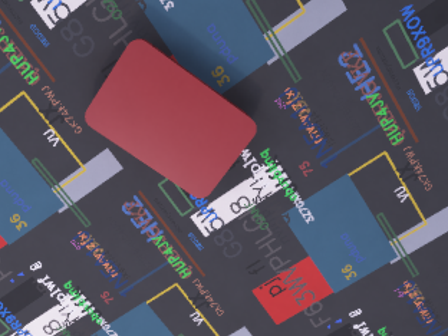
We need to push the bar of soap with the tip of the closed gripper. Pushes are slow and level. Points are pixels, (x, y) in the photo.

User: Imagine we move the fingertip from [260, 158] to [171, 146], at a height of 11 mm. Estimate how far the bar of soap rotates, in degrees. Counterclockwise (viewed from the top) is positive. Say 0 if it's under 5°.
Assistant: -20
